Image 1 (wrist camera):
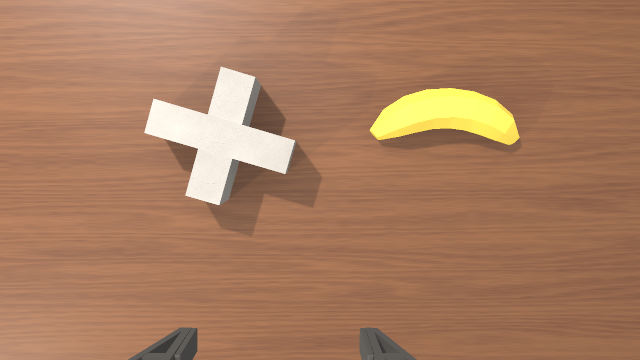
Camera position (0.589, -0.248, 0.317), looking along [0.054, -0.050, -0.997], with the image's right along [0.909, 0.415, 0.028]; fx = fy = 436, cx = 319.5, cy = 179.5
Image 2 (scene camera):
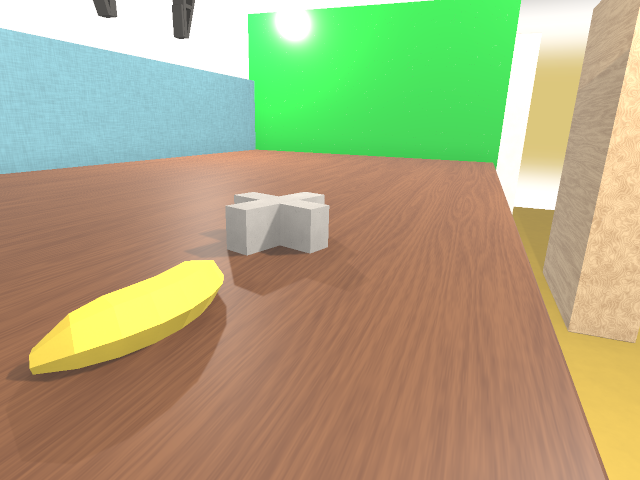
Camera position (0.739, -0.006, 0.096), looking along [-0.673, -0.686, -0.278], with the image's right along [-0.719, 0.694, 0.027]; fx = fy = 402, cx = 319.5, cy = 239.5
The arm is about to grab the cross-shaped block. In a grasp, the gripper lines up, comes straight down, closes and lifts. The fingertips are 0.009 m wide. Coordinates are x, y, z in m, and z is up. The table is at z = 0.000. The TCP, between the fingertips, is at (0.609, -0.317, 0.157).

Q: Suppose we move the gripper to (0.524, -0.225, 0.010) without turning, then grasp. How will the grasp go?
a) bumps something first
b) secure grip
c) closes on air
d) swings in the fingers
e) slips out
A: b

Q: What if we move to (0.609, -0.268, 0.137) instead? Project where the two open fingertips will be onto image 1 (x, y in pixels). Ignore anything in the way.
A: (257, 211) and (403, 213)
